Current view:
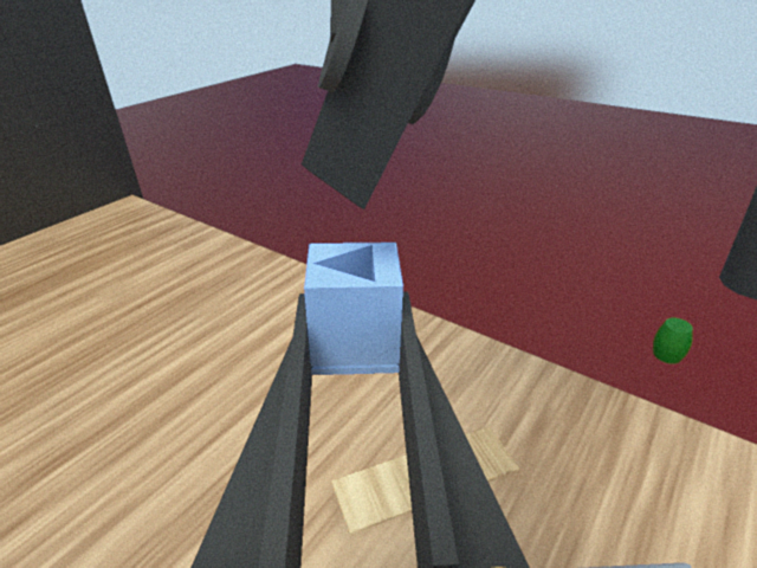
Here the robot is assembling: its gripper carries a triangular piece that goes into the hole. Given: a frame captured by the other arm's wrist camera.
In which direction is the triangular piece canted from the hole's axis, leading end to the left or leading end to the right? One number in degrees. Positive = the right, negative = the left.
-22

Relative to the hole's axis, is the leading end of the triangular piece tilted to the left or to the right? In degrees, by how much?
left, 22°

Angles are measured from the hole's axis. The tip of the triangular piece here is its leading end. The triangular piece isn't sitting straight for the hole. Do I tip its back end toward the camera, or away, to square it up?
Away

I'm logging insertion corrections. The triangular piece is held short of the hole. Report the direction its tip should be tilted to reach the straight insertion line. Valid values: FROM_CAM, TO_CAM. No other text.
TO_CAM

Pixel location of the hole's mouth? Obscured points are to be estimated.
[353, 262]

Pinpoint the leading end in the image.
[342, 182]

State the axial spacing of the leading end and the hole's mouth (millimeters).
20 mm

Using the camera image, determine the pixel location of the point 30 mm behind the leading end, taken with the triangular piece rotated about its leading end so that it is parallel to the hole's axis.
[337, 19]

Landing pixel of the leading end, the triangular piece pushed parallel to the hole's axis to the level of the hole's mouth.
[345, 264]
